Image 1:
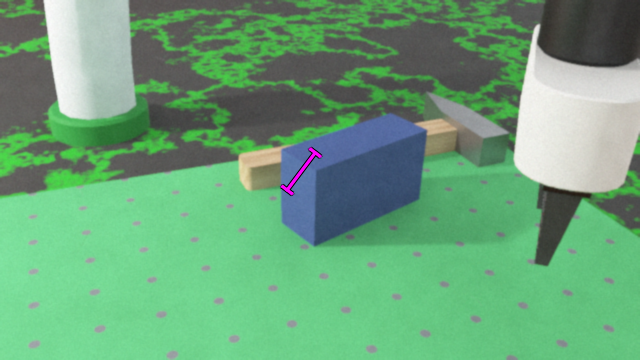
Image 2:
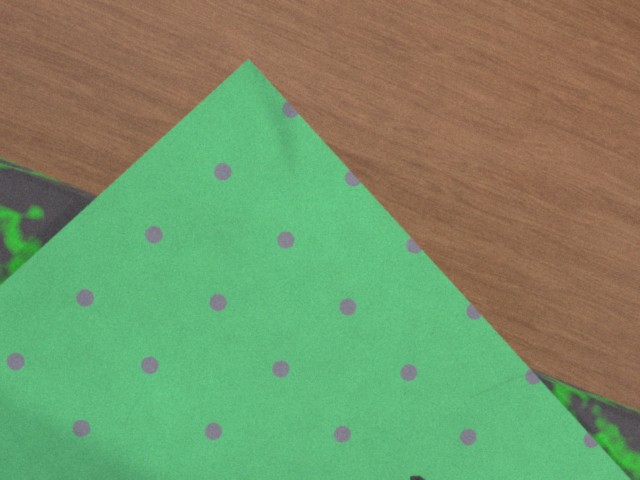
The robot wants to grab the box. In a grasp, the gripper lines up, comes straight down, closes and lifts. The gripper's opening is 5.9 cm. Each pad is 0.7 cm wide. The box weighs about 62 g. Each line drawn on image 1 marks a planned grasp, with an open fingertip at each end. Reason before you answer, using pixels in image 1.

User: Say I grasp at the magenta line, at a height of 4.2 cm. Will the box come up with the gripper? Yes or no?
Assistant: Open fingertips: [287, 190] and [315, 152]
Way in: clear.
The fingers overlap it by 1.8 cm from their tips.
They meet a corner or a slope.
That's too steep for friction to hold.
Answer: No
